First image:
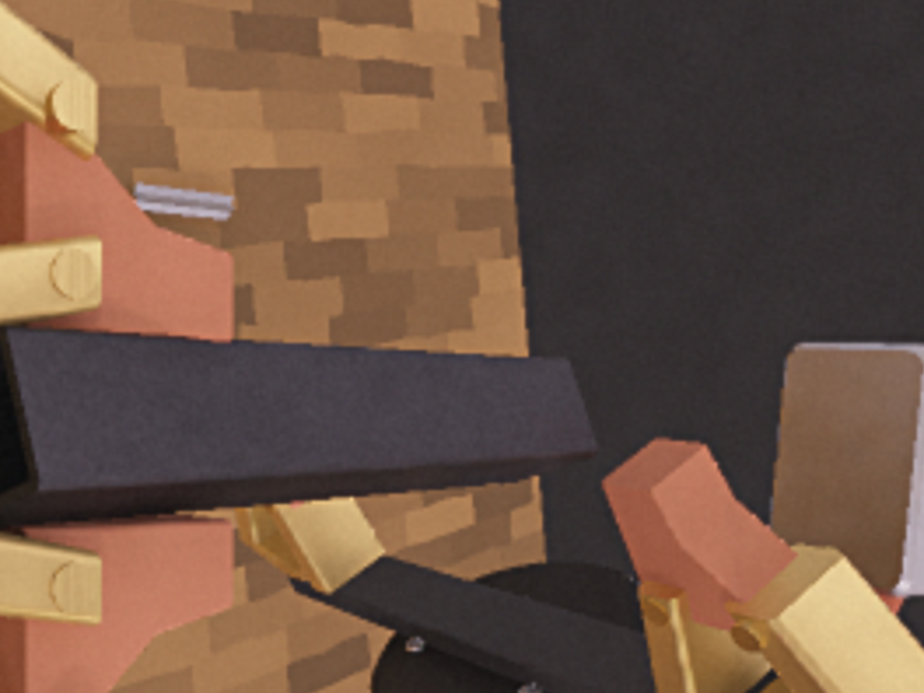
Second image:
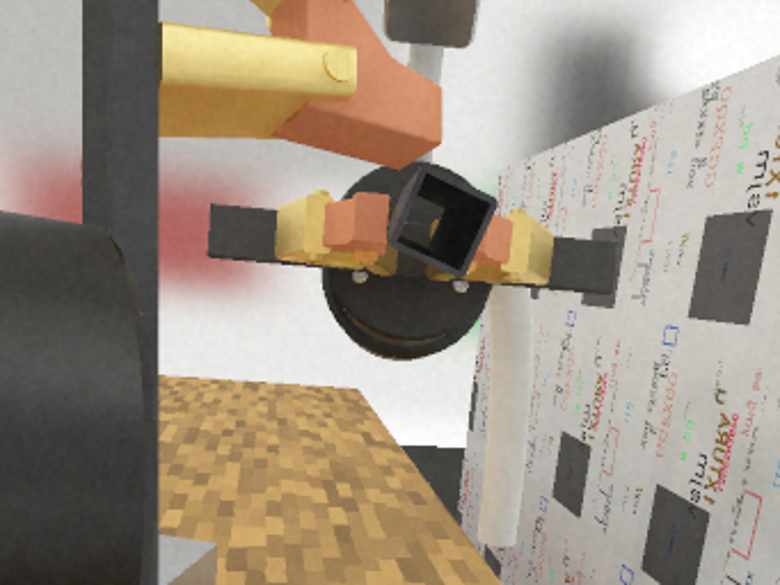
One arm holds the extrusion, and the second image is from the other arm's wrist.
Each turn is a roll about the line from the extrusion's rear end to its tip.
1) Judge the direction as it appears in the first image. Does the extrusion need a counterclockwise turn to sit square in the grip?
No
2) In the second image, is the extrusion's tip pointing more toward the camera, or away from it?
Toward
